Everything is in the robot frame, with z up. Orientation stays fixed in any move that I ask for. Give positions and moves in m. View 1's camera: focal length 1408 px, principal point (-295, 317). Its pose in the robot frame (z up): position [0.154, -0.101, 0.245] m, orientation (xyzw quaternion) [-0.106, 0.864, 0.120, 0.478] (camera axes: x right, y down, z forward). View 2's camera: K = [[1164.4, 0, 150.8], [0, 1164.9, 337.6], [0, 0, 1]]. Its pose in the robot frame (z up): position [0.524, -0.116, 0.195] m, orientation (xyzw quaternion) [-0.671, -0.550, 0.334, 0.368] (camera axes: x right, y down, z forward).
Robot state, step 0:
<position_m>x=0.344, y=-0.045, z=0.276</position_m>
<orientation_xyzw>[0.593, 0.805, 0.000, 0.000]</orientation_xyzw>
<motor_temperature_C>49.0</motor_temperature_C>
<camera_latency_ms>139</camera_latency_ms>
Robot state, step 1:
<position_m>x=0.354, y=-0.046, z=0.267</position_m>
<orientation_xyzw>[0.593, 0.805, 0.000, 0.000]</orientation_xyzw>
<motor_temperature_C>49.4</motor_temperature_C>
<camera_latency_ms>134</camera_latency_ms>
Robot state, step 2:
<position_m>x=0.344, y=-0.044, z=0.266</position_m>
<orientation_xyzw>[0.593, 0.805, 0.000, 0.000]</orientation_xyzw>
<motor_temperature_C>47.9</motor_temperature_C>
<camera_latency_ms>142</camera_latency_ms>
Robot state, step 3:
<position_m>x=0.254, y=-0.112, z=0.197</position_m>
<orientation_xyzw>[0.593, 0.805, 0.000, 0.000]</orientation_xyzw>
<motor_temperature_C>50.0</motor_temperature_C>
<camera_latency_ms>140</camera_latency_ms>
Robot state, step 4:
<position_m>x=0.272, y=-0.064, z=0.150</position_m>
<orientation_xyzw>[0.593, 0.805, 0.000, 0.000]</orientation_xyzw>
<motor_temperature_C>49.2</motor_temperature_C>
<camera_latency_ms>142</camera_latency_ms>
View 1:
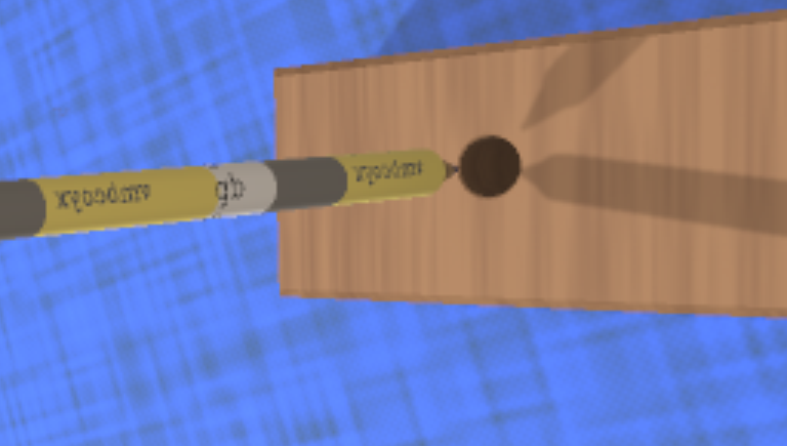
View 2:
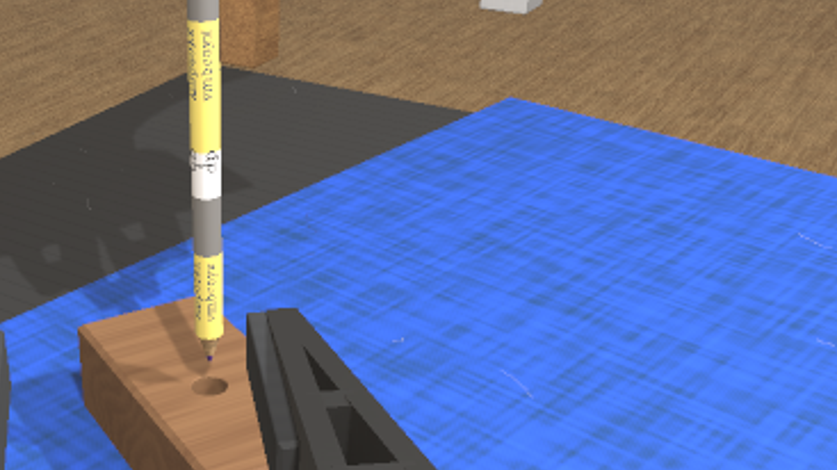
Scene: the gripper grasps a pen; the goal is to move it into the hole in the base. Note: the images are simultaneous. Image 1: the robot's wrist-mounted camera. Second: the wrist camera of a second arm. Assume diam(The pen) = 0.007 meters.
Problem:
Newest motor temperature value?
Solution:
49.2 C
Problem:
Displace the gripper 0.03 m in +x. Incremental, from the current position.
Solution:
x=0.030, y=0.000, z=0.000
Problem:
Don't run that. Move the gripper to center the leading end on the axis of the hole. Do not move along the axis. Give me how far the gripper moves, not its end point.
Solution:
x=-0.001, y=0.000, z=0.000
